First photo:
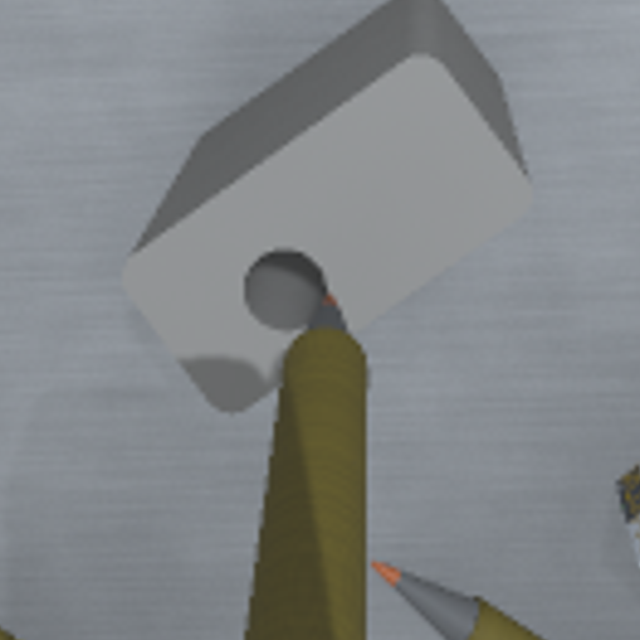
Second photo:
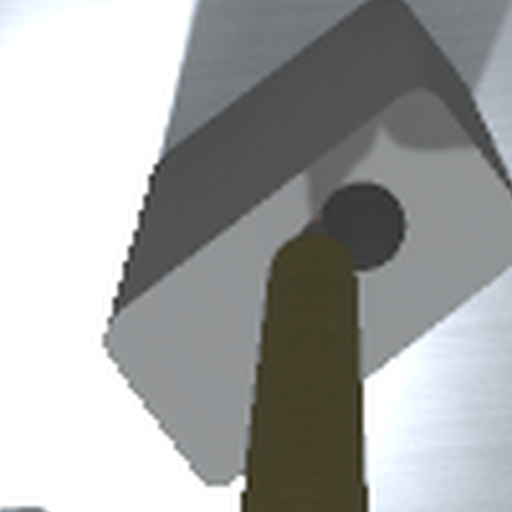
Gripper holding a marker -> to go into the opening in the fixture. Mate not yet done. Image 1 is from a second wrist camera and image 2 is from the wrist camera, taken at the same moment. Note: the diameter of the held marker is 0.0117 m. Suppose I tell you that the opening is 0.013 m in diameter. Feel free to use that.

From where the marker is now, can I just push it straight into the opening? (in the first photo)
No. Swing the marker's tail end 2.1 degrees to the left, pivoting on its leading end. Move the marker 7.1 mm to the left. Then push it straight in.
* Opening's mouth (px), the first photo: [285, 290]
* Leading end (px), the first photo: [330, 297]
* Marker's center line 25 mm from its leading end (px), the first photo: [324, 376]
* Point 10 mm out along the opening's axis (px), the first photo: [278, 316]
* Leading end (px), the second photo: [314, 221]
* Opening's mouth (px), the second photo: [362, 226]
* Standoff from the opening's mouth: 0.2 mm
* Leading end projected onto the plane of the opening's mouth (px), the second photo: [314, 220]
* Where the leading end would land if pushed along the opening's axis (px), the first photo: [330, 297]
